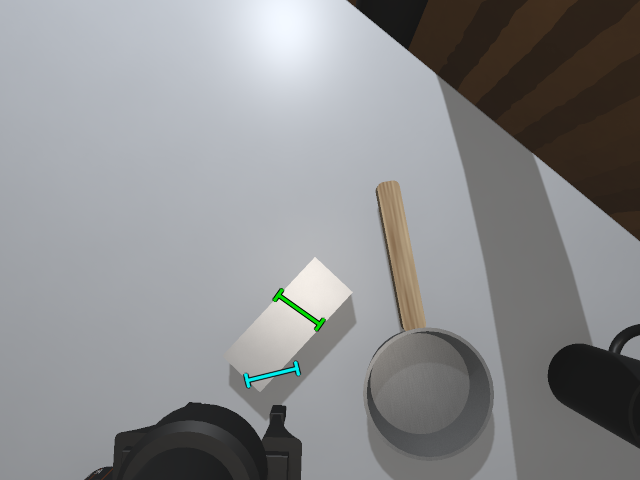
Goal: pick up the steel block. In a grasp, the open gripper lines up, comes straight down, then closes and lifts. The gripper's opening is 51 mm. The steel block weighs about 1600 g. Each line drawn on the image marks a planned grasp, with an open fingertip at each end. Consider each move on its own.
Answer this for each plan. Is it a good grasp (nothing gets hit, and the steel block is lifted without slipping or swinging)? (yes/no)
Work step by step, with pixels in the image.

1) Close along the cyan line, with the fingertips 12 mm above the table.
Open fingertips: (247, 380) and (297, 368)
Way in: clear.
The fingers overlap it by 20 mm from their tips.
They meet a corner or a slope.
That's too steep for friction to hold.
Answer: no

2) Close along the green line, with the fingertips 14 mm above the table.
Open fingertips: (278, 295) and (319, 324)
Way in: a finger hits the steel block at (322, 325).
Answer: no
